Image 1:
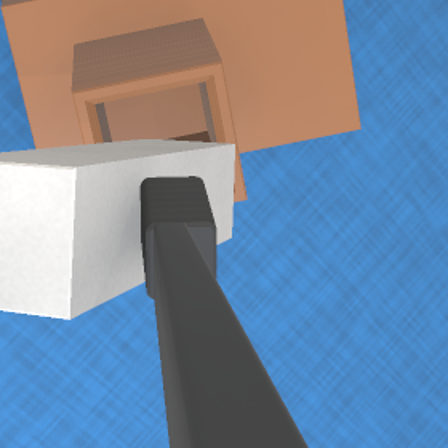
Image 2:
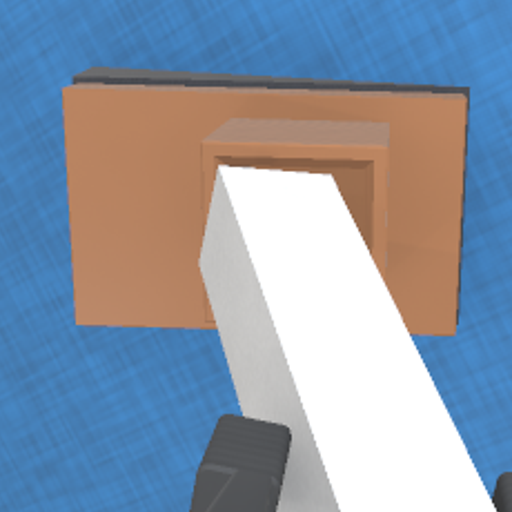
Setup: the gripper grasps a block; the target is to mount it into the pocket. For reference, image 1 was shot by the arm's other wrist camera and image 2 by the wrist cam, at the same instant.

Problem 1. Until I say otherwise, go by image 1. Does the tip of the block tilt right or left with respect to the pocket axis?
Right
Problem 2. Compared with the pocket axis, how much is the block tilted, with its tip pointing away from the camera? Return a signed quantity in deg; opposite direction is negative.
23.5
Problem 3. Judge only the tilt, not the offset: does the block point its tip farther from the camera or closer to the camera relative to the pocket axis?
Farther
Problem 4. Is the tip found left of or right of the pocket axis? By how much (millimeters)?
Right, 4.0 mm
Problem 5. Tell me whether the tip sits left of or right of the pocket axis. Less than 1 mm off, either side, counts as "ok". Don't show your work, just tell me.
Right
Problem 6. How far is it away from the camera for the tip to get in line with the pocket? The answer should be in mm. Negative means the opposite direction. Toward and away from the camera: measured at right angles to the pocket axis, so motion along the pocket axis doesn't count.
-5.4
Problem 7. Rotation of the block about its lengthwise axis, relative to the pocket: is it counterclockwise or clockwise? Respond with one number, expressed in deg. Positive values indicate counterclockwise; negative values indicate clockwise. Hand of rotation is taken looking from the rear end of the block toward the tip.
-10.8
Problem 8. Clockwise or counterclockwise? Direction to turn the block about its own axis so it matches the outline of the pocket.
Counterclockwise
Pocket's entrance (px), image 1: [161, 147]
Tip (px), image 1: [189, 187]
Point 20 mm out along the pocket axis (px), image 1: [168, 185]
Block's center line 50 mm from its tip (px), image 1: [97, 211]
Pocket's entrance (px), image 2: [294, 236]
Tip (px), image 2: [263, 218]
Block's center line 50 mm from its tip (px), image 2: [343, 426]
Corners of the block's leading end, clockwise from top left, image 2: [218, 164], [330, 173], [305, 267], [198, 262]
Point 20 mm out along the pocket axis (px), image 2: [282, 263]
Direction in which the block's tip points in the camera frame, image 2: [-0.29, -0.63, 0.72]
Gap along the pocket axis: 11.1 mm
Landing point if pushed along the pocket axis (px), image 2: [271, 206]
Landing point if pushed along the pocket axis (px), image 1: [184, 166]
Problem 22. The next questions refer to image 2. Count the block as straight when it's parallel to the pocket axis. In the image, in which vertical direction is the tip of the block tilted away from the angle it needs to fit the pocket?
Up
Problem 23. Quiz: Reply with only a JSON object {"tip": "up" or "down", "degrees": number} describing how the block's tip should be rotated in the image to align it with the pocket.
{"tip": "down", "degrees": 22.6}
